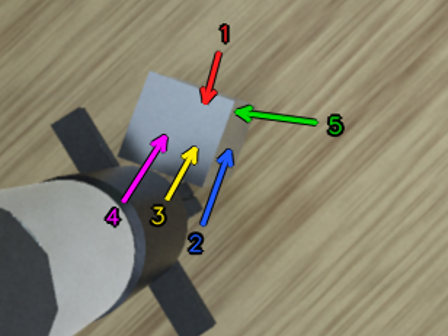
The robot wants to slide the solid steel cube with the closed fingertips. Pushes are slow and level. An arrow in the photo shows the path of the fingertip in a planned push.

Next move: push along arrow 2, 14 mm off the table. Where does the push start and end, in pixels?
From [203, 224] to [228, 151]

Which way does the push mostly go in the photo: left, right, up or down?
up

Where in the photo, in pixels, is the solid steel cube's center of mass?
[193, 128]

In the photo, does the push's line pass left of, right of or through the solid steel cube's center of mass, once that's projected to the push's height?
Right of it

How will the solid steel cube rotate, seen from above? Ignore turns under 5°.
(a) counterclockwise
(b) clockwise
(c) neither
a
